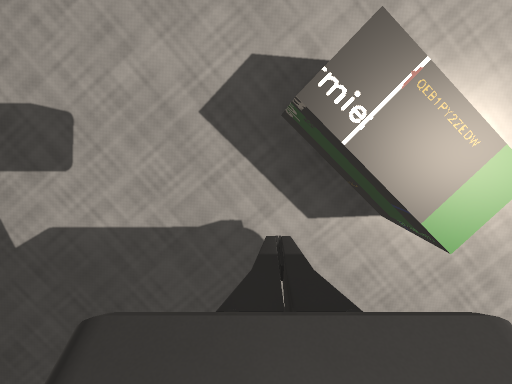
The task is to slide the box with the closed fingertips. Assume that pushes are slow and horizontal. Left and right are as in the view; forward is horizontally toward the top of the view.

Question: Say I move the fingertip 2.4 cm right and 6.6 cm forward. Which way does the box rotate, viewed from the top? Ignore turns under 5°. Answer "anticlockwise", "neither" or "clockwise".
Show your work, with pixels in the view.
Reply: The push goes from (277, 242) to (334, 96).
In the view, it goes mostly up.
The center of mass is at (381, 139).
The push's line passes left of the center of mass.
Pushing up, left of the center of mass, turns it clockwise.
Answer: clockwise
